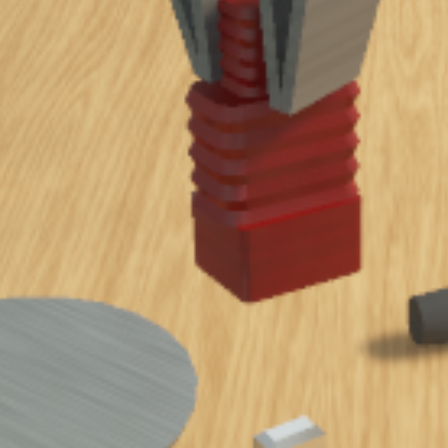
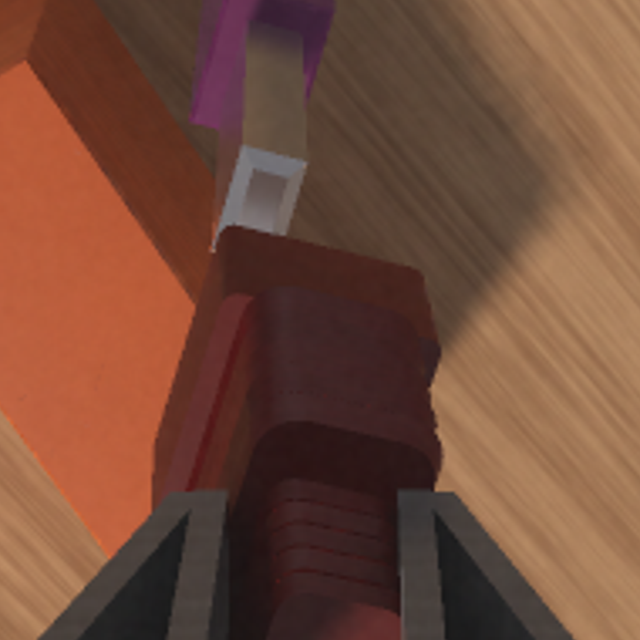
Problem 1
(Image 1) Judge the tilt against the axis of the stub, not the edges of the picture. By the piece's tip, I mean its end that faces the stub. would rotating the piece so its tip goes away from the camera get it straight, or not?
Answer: yes
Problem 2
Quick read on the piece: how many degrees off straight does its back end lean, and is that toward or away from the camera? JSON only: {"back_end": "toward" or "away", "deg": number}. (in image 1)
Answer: {"back_end": "away", "deg": 4}
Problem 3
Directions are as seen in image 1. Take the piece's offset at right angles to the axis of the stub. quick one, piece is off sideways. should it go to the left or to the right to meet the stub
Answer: to the right
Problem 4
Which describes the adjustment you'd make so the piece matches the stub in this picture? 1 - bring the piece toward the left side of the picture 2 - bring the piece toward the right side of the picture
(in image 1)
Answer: 2
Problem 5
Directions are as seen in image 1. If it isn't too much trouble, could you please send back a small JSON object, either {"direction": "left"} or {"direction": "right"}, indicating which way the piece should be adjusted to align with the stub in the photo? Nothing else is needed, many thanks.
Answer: {"direction": "right"}
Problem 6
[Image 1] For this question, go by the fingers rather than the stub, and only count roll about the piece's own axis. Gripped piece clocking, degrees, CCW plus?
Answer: -17°
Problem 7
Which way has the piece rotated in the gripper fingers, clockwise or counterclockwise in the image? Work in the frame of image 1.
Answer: Clockwise
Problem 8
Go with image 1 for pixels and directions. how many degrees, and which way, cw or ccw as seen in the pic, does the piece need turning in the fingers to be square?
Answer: 17° ccw
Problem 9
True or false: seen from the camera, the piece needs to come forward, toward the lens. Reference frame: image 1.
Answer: True
